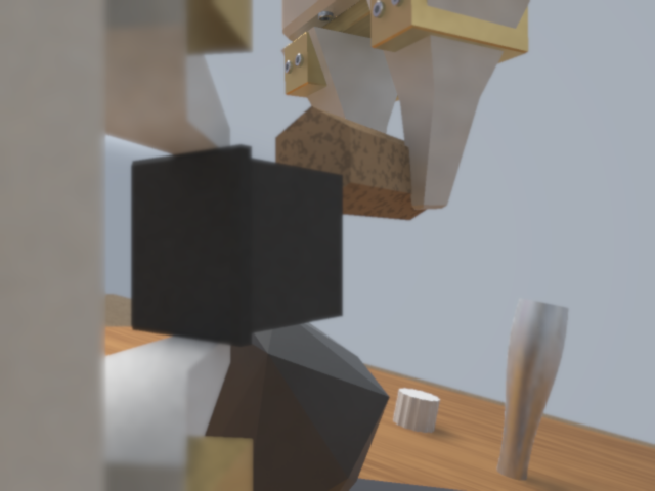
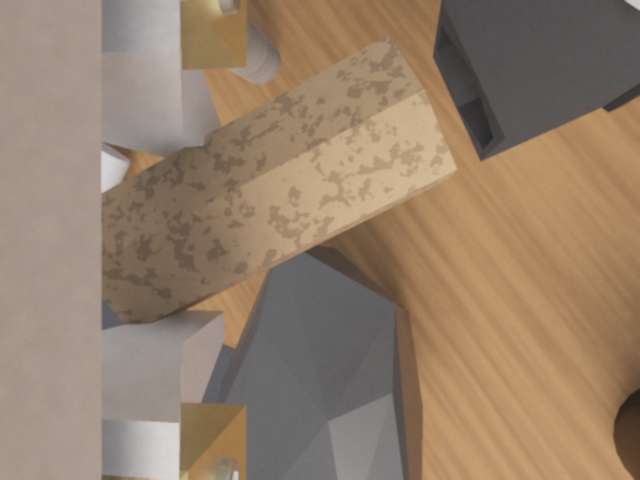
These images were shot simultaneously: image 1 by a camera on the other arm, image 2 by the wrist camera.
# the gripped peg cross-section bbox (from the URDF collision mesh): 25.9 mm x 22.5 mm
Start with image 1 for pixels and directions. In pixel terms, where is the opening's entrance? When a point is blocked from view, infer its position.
(294, 245)
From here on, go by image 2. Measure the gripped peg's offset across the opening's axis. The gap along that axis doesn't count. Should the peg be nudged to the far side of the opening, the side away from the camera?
Yes
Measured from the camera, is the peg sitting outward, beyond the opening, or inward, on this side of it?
Inward
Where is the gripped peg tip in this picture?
(421, 111)
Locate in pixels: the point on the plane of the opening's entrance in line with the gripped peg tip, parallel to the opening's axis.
(489, 79)
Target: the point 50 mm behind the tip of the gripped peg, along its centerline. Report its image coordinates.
(157, 249)
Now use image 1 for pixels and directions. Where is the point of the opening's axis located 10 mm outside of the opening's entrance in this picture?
(321, 245)
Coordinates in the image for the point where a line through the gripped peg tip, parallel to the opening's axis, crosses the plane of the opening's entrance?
(280, 152)
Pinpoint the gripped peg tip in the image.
(311, 158)
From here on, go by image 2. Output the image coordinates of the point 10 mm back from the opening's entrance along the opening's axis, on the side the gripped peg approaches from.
(416, 113)
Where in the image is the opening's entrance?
(463, 91)
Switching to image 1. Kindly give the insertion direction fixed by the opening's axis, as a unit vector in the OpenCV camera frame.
[-0.59, 0.00, -0.81]
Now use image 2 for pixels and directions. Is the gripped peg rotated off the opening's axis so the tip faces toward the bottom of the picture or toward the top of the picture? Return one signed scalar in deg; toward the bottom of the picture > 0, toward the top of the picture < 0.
-2
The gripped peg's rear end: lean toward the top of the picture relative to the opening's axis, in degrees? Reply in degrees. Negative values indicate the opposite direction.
-2
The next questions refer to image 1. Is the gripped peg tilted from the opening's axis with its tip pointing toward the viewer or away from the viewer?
Toward
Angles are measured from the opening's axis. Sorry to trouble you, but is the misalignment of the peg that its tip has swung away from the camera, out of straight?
No
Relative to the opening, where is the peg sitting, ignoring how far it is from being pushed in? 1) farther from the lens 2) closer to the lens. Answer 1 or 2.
1
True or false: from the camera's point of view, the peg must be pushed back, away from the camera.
False
